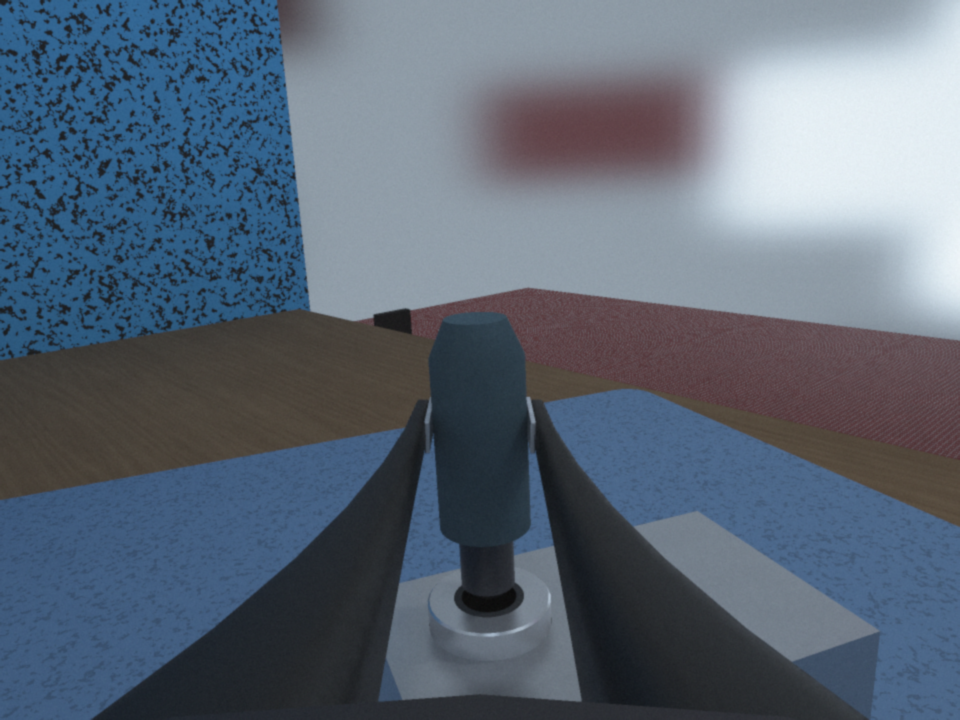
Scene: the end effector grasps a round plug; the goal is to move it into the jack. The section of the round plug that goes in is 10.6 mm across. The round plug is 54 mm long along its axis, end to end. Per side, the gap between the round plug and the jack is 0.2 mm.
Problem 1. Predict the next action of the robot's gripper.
It's lined up and straight, so guide it straight in.
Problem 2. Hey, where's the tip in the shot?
(488, 587)
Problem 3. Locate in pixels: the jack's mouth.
(489, 596)
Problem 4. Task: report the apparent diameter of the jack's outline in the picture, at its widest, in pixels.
55
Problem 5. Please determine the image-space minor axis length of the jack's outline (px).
32
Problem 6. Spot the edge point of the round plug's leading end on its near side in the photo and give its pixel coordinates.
(489, 598)
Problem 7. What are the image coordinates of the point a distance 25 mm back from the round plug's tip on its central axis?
(482, 470)
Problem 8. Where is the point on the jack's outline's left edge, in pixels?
(461, 597)
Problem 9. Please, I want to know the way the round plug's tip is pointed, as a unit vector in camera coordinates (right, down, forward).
[0.05, 0.97, 0.25]
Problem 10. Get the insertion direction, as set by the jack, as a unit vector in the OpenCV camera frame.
[0.05, 0.97, 0.25]
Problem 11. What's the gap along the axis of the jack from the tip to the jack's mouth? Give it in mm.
1.9 mm
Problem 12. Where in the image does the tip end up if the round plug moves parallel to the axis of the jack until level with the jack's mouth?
(489, 596)
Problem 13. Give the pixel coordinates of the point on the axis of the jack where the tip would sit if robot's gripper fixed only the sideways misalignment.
(488, 587)
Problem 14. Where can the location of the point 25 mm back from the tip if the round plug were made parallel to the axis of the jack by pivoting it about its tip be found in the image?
(483, 470)
